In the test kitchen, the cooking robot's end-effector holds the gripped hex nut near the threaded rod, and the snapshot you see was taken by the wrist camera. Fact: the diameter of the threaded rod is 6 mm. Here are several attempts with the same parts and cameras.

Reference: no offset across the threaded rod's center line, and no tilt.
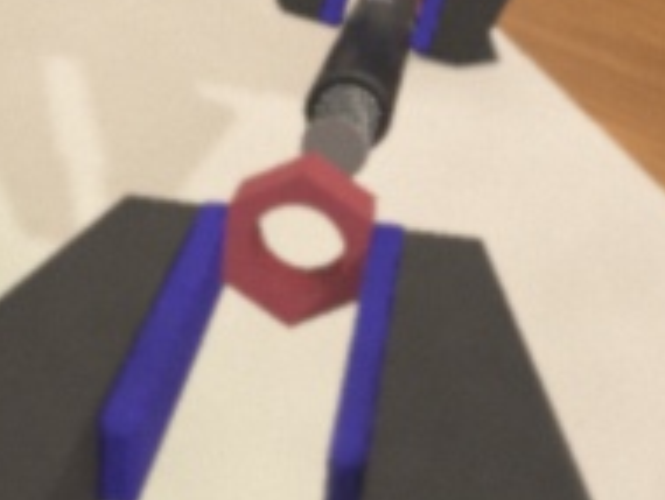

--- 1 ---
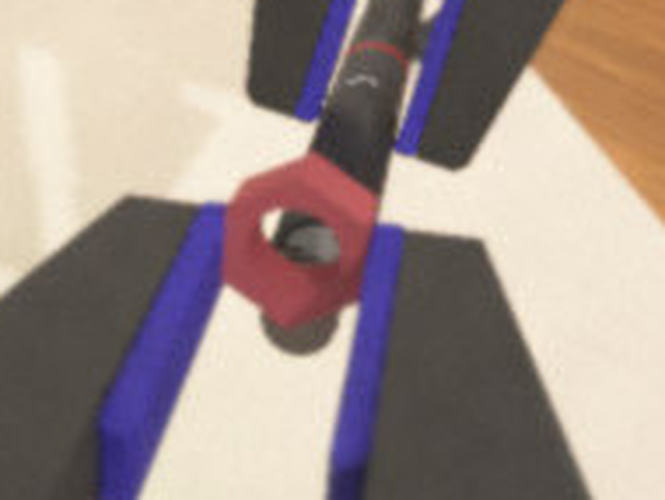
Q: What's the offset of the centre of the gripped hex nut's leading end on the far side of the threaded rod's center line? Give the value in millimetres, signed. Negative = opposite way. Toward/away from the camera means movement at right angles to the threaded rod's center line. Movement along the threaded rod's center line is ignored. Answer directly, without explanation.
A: -8.1
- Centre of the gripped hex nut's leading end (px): (308, 223)
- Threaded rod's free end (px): (298, 322)
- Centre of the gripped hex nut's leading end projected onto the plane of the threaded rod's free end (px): (310, 218)
